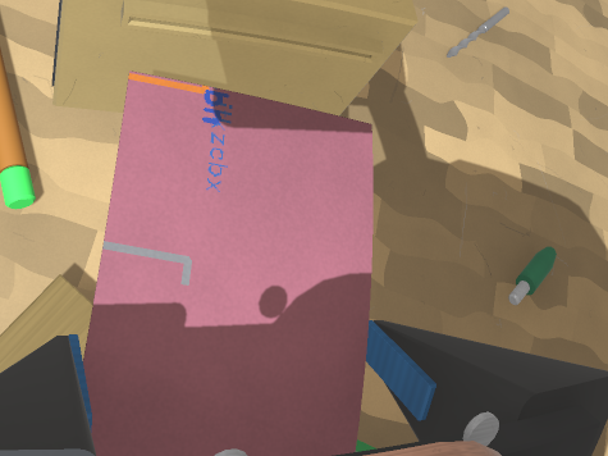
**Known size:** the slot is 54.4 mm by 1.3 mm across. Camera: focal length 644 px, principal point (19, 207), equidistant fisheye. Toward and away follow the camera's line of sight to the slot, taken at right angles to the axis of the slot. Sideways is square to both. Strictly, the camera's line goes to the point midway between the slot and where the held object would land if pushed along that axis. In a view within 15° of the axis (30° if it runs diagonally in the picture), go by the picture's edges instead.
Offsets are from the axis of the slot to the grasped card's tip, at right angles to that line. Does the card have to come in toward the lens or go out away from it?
in
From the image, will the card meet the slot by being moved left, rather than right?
No
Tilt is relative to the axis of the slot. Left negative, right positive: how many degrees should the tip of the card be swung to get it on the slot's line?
-6°
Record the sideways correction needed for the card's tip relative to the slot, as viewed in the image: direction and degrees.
Left, 6°
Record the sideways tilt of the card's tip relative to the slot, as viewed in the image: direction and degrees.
Right, 6°
